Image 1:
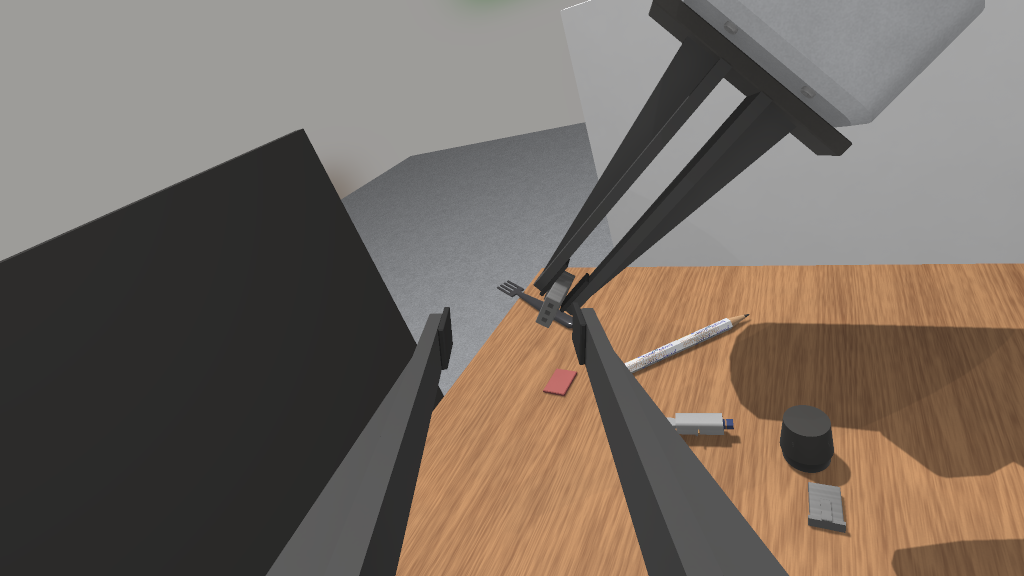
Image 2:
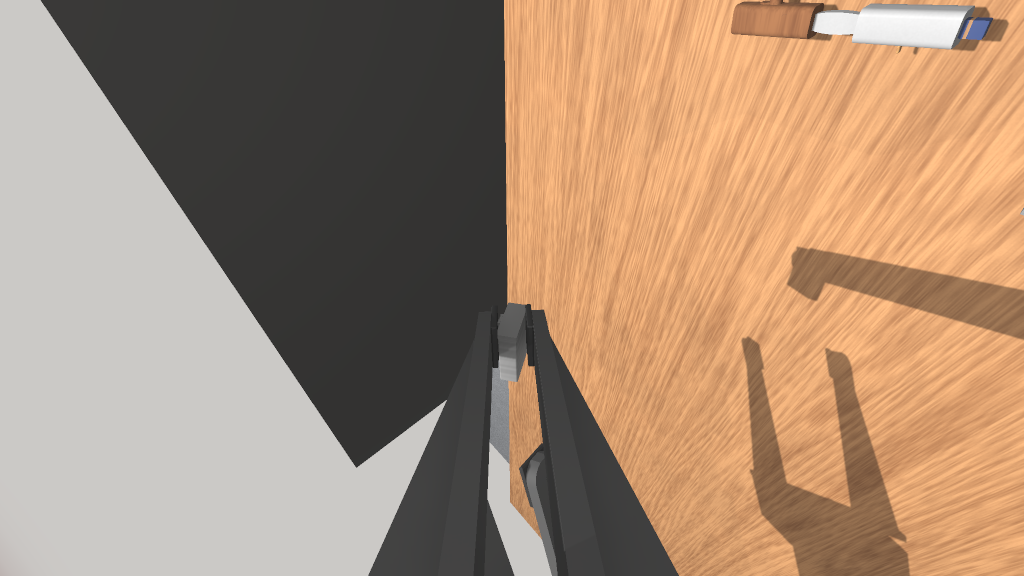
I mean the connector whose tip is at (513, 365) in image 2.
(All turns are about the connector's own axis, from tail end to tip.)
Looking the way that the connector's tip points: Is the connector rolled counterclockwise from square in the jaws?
No
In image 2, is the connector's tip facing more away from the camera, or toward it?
Away
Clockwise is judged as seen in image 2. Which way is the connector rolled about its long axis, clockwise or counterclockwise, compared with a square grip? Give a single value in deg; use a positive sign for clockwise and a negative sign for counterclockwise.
+16
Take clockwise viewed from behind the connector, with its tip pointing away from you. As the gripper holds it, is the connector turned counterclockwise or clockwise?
Clockwise
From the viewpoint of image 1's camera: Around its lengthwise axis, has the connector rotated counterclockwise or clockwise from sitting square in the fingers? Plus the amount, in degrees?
Counterclockwise, 16°
